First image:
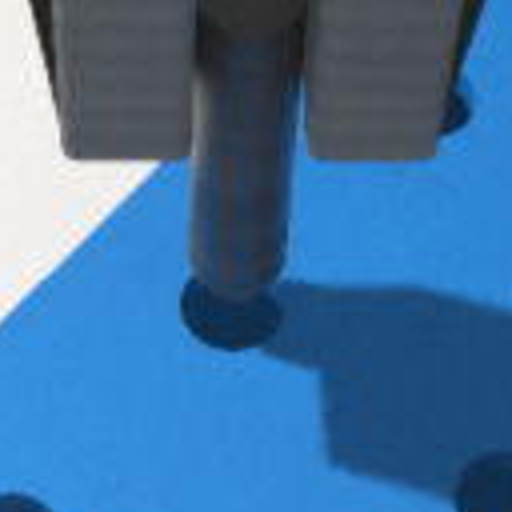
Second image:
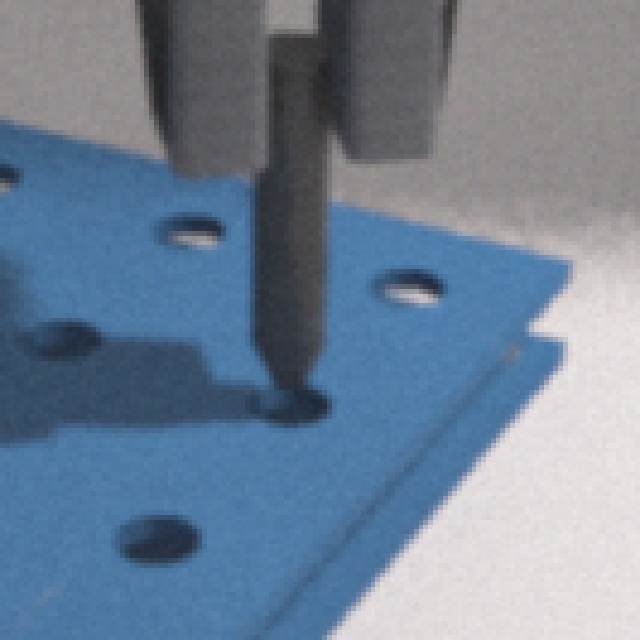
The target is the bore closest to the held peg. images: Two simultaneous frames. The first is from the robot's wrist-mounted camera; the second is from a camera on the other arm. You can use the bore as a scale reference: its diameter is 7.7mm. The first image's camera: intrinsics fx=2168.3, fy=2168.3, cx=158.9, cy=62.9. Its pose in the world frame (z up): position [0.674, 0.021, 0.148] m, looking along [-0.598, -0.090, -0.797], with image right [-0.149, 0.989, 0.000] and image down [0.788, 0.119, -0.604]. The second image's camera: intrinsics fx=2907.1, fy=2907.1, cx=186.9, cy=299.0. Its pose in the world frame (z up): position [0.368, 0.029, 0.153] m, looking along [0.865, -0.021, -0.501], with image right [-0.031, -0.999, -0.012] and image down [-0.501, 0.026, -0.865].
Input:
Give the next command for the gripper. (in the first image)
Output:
It's lined up and straight, so push it straight in.

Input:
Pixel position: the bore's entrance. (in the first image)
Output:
(232, 305)

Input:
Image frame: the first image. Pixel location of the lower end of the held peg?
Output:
(235, 284)

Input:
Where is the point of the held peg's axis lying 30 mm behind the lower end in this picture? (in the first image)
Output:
(249, 23)

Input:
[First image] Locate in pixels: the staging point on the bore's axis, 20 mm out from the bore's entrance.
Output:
(240, 148)

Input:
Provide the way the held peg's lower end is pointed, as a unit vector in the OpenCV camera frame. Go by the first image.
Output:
[0.00, 0.61, 0.79]

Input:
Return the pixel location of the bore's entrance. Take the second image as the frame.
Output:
(290, 405)

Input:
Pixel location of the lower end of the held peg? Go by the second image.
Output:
(289, 380)

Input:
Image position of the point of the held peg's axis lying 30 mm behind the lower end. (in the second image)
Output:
(291, 82)

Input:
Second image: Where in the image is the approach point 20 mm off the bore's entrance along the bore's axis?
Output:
(291, 211)

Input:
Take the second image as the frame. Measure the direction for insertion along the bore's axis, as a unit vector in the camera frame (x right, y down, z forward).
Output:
[0.01, 0.87, 0.50]

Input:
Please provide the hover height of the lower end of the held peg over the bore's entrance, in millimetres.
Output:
2.7 mm

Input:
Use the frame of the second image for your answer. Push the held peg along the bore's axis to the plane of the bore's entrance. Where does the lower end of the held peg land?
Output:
(288, 405)

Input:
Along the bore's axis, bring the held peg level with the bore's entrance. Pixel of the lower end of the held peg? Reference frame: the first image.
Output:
(234, 304)

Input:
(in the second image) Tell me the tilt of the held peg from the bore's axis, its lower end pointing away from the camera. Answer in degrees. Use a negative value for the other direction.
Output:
0.5

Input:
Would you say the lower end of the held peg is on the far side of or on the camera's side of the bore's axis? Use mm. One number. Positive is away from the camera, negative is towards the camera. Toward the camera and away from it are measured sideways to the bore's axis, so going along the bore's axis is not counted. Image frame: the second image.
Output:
-0.1
